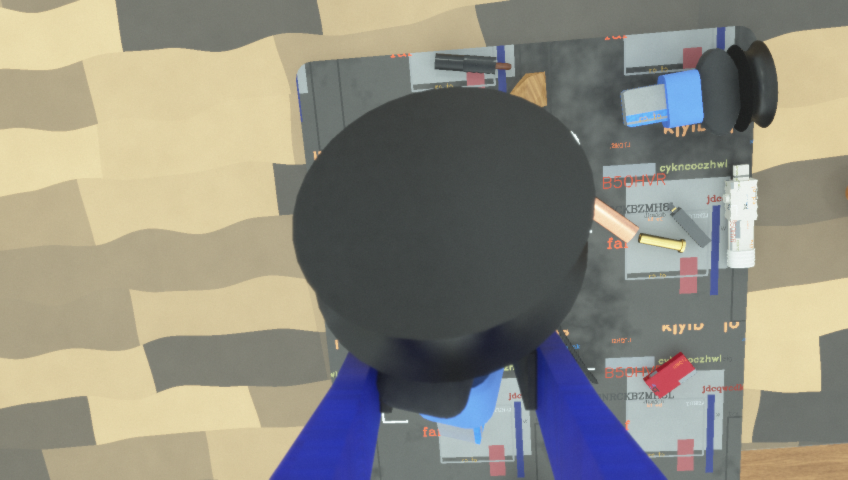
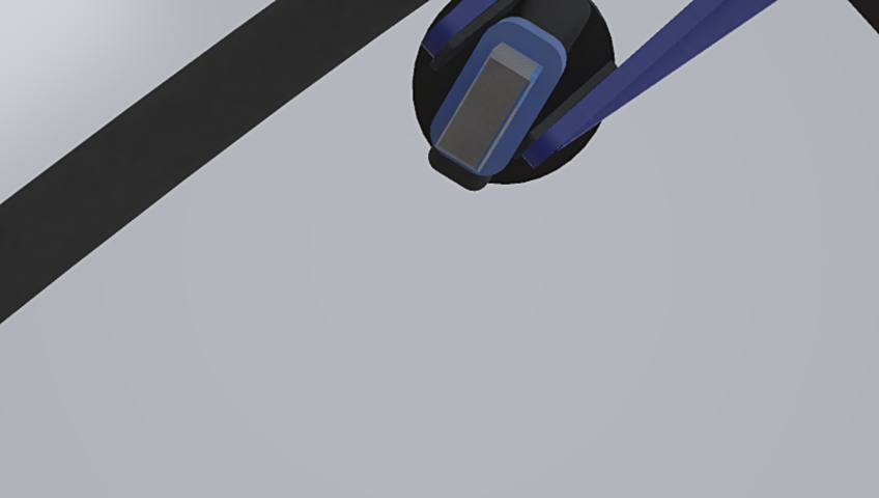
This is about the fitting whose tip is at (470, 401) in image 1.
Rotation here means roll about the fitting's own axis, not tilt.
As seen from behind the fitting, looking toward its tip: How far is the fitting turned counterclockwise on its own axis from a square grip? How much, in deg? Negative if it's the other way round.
-15.9

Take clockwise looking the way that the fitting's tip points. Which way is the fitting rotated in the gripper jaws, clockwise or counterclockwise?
clockwise

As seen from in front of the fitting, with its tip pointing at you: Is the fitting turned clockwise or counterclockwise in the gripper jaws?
counterclockwise

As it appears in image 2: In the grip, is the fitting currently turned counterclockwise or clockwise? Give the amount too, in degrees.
counterclockwise, 15.9 degrees
